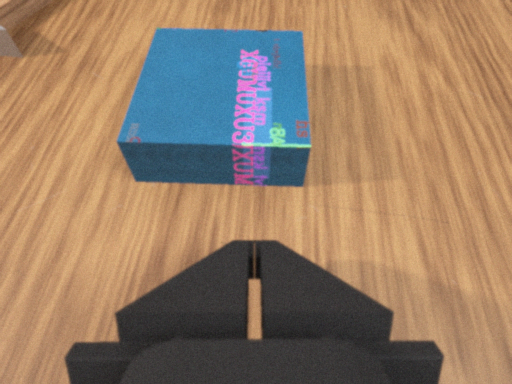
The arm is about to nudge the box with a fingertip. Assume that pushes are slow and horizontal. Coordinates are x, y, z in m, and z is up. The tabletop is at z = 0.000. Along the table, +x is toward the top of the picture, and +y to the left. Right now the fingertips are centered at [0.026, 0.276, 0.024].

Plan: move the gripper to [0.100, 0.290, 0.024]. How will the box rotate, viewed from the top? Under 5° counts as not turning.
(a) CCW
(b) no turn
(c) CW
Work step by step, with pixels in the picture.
The push goes from [254, 250] to [229, 127].
In the picture, it goes mostly up.
The center of mass is at [224, 101]. Projected to the push's height, it's at [223, 92].
The push's line passes through the center of mass.
Pushing up, through the center of mass, slides it with almost no turn.
Answer: b
